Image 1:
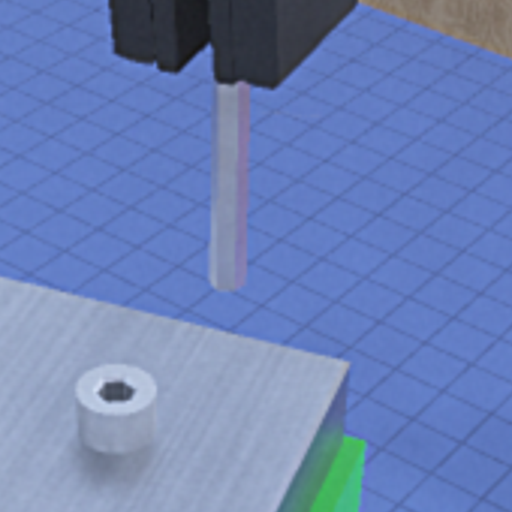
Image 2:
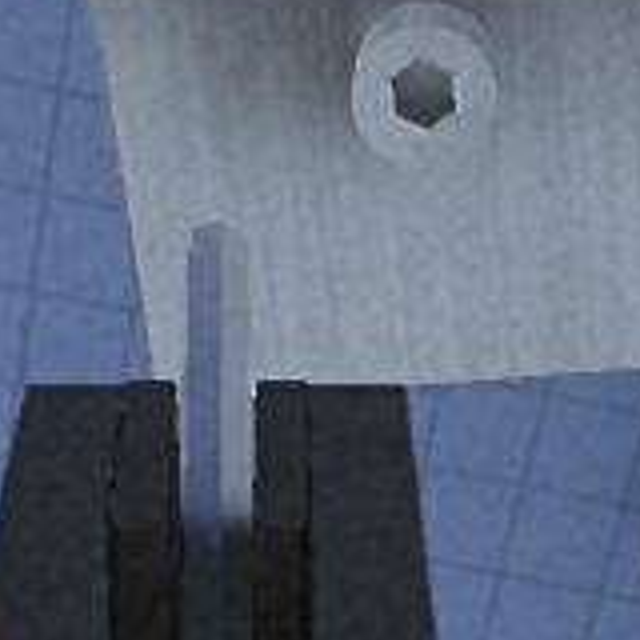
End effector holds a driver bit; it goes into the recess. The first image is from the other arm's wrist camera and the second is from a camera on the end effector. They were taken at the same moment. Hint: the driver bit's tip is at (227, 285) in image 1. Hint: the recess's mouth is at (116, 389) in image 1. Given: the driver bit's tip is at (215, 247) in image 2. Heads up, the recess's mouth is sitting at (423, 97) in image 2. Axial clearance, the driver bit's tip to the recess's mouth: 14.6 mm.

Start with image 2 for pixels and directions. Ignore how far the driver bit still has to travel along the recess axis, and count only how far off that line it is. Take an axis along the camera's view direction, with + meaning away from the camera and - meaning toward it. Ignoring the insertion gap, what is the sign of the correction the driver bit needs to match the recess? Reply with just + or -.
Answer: -

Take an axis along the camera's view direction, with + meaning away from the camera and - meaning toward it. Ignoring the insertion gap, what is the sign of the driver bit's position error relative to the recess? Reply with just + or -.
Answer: +

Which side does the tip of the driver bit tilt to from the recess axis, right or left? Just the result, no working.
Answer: left

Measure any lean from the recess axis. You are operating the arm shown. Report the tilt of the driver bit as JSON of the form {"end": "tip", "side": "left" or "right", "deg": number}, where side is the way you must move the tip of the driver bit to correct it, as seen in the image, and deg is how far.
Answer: {"end": "tip", "side": "right", "deg": 8}

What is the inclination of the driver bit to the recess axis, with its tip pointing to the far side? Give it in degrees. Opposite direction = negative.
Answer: -9

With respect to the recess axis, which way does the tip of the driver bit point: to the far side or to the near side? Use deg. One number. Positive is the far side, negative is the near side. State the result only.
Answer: -9

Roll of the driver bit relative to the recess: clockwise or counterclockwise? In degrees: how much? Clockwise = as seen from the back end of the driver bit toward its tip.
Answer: 18° clockwise

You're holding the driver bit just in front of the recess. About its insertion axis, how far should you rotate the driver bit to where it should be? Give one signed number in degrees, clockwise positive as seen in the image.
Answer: -18°

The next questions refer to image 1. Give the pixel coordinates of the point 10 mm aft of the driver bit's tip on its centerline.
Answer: (229, 190)

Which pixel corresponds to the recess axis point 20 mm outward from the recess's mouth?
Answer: (113, 229)

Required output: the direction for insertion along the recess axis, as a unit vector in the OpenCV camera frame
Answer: [-0.05, 0.75, 0.66]

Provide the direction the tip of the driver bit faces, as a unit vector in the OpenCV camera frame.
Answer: [-0.03, 0.87, 0.50]

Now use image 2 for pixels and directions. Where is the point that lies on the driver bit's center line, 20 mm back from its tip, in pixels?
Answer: (215, 466)

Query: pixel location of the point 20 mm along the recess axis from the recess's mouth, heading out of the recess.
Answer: (412, 216)

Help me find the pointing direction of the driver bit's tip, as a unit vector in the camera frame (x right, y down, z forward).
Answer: [-0.02, -0.60, 0.80]

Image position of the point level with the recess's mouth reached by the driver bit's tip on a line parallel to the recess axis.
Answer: (241, 159)

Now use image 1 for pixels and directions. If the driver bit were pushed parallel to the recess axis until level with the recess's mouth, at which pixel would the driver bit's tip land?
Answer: (223, 398)
